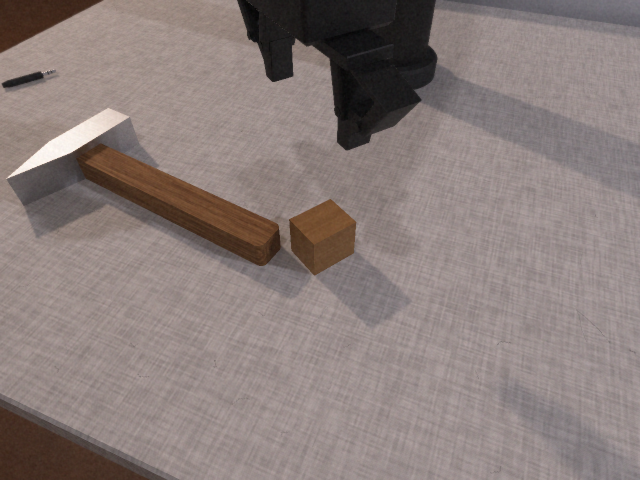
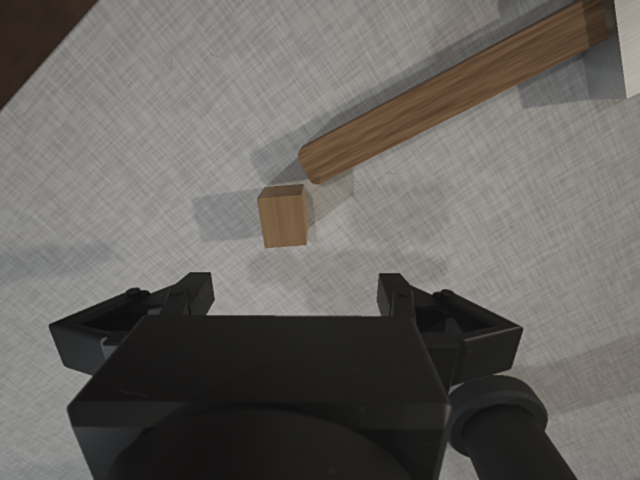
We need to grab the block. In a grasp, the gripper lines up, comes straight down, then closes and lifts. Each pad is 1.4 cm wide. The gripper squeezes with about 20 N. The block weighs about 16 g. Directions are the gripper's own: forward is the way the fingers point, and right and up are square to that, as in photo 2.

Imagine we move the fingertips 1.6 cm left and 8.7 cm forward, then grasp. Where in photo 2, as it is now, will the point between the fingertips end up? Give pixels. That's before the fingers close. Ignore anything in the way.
(281, 218)

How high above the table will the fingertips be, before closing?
1.7 cm

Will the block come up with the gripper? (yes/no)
yes

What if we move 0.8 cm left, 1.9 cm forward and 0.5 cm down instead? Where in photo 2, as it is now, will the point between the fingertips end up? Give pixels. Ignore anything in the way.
(281, 275)

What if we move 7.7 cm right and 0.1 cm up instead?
(481, 286)

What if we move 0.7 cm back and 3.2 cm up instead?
(291, 218)

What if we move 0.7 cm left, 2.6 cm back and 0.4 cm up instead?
(268, 317)
